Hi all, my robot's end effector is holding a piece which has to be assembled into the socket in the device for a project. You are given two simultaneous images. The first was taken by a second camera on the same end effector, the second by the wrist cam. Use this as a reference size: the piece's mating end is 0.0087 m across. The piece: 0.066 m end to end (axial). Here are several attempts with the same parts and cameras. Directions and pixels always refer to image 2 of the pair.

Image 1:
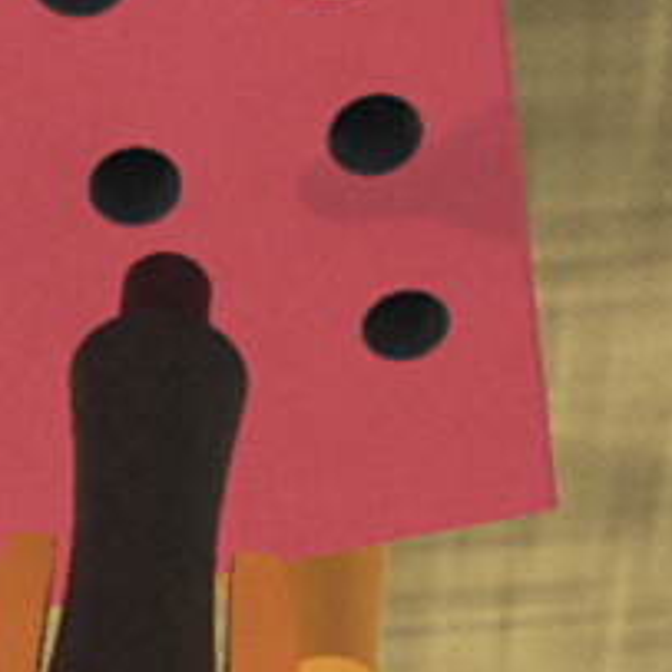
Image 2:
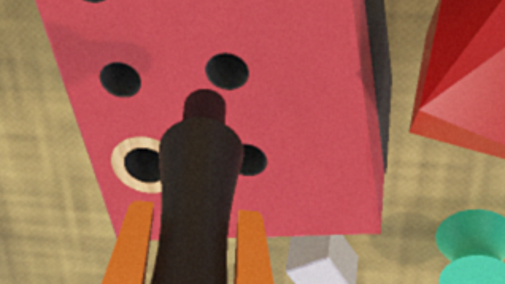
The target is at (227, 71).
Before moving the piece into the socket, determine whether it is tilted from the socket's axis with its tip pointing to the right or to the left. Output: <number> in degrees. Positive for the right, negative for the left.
-7

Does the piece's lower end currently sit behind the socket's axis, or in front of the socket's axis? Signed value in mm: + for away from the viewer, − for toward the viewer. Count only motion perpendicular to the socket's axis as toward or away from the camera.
-1.1
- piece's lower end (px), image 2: (205, 105)

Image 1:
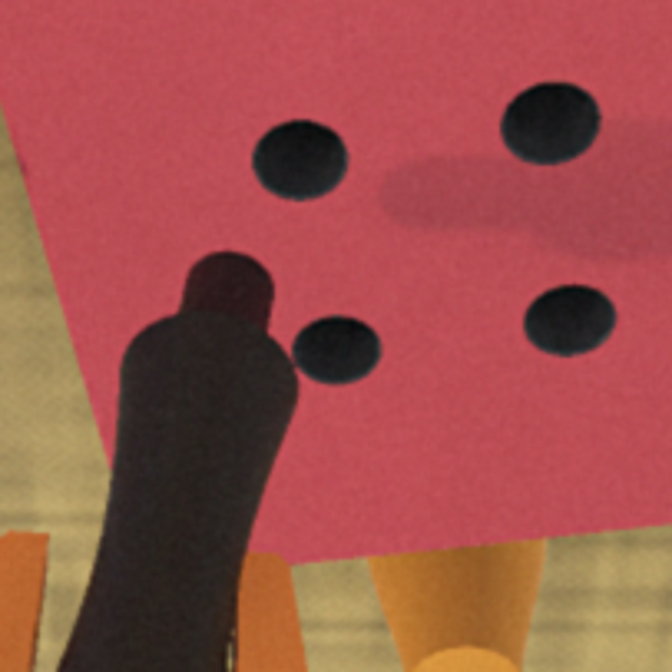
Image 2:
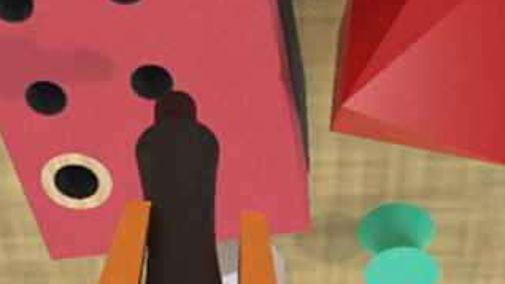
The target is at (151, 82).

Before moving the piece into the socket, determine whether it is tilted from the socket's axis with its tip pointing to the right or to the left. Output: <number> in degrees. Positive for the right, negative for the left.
-6

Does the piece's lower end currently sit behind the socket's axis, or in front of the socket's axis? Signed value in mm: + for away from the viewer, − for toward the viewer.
-5.2
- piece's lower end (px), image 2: (175, 106)

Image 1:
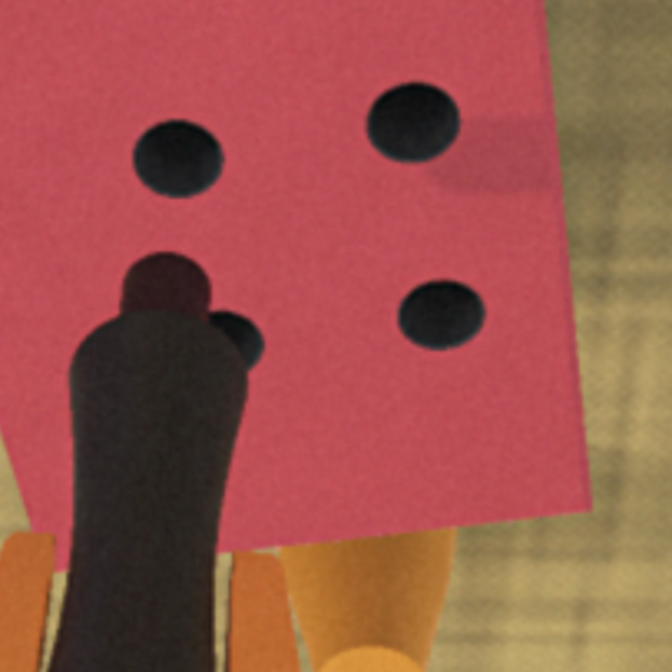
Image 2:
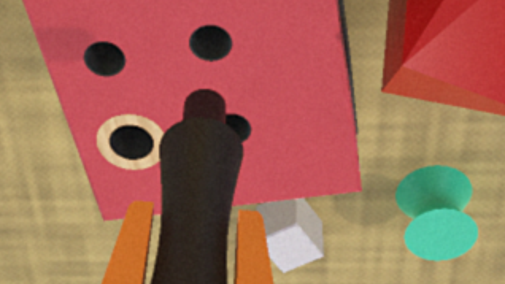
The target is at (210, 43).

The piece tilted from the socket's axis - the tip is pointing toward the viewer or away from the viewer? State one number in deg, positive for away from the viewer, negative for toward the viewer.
0

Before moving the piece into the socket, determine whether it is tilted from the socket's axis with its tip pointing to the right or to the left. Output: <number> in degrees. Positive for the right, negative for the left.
0

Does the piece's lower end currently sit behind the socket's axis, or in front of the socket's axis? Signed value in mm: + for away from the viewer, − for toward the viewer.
0.0
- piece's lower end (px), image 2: (205, 105)

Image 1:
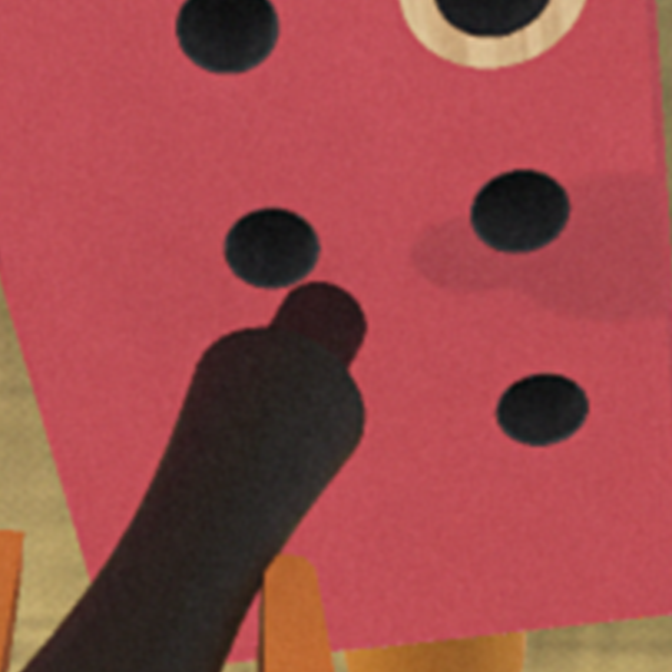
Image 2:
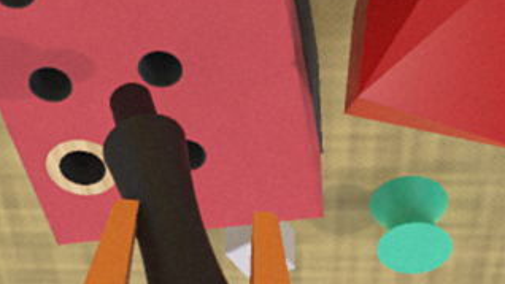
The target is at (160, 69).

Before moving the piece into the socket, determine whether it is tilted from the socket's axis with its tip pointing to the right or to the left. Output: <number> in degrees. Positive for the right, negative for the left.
-17
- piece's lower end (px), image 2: (129, 98)

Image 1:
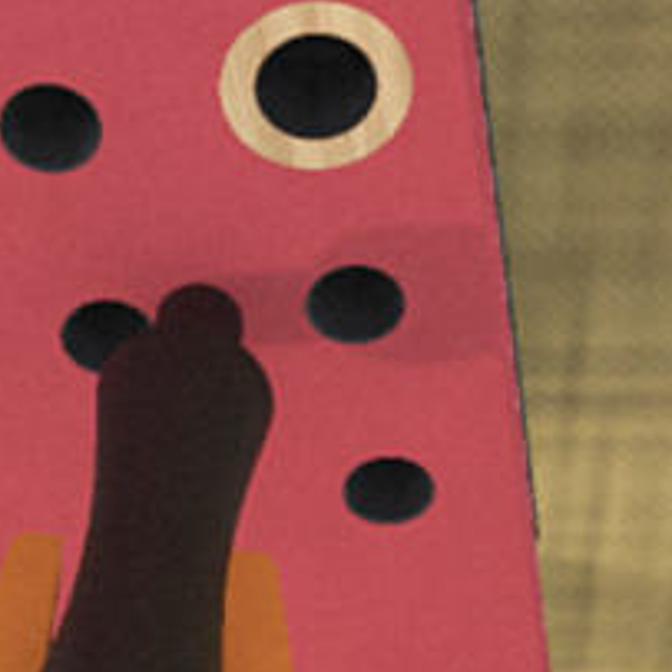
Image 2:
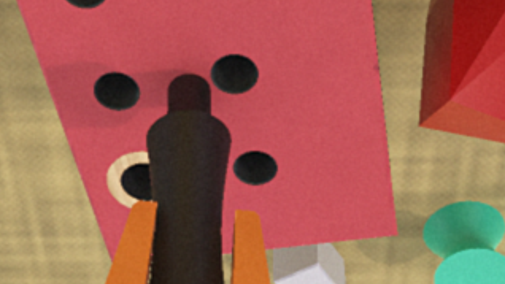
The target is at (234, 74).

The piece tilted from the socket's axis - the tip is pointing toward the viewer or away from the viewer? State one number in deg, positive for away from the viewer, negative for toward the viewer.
-7

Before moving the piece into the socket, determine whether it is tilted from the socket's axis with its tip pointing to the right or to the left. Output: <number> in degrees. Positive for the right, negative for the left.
-3

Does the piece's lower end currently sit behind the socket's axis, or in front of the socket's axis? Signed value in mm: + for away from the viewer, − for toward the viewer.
3.8
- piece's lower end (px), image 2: (189, 89)
